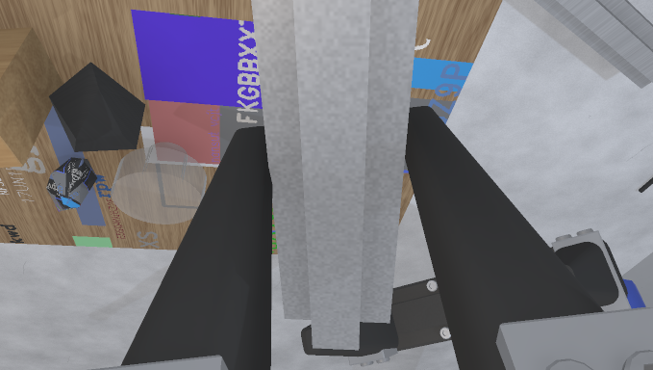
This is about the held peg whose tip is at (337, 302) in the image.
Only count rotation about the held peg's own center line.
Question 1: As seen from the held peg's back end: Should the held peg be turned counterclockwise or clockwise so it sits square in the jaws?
Counterclockwise
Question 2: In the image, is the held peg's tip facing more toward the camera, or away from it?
Away
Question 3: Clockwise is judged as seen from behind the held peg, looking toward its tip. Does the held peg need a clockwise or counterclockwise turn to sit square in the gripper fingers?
Counterclockwise
